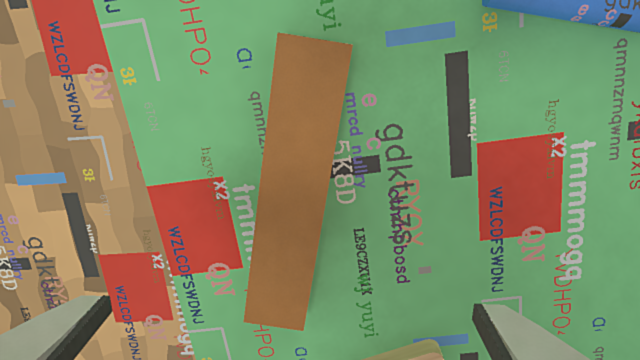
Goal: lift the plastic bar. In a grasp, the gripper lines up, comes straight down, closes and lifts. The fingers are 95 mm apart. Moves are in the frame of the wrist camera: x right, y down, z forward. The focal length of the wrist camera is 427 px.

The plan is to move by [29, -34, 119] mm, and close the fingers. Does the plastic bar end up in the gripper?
No.

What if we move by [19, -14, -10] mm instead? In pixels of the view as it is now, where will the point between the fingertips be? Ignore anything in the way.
[367, 258]

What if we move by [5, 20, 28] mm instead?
[312, 341]

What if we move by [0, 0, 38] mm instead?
[297, 274]

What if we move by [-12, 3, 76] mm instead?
[274, 262]
